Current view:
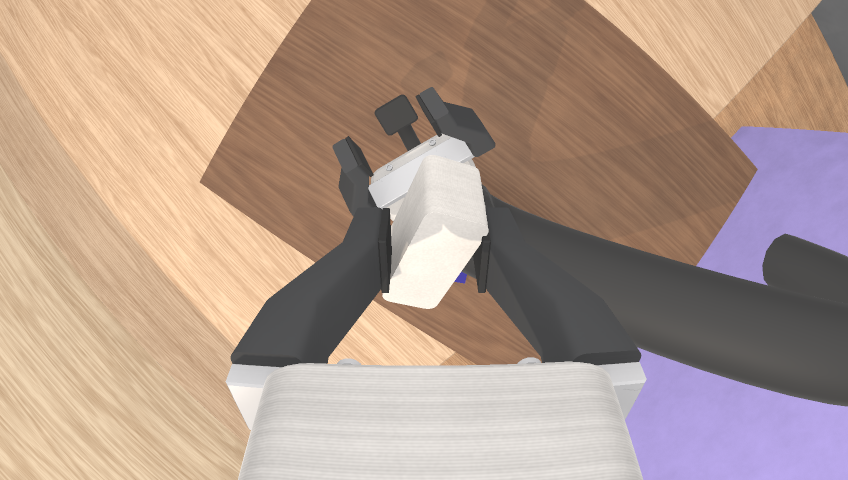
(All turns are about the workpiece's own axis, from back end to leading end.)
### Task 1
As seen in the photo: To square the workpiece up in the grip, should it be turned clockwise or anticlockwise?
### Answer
Anticlockwise

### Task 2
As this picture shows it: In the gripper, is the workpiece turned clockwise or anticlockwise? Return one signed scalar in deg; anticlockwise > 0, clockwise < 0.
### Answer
-21

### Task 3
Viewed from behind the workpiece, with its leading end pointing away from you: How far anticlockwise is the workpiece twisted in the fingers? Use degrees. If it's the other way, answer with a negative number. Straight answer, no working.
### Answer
-21

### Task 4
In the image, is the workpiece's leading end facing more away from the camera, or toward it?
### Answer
Away

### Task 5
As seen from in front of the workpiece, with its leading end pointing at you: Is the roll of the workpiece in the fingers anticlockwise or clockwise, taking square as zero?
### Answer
Anticlockwise
